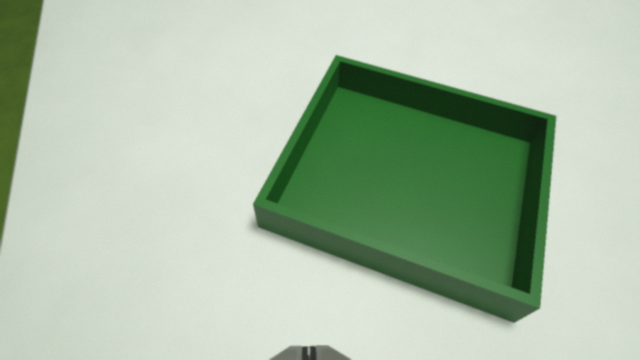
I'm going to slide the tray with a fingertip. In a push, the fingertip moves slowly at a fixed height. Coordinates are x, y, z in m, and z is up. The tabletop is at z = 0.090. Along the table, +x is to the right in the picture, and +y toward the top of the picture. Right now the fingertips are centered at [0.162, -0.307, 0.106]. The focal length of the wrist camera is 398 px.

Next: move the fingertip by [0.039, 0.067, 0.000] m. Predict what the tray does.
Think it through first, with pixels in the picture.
The push goes from [308, 350] to [398, 190].
In the picture, it goes mostly up.
The center of mass is at [410, 174]. Projected to the push's height, it's at [414, 163].
The push's line passes through the center of mass.
Pushing up, through the center of mass, slides it with almost no turn.
Answer: It slides along with almost no turn.
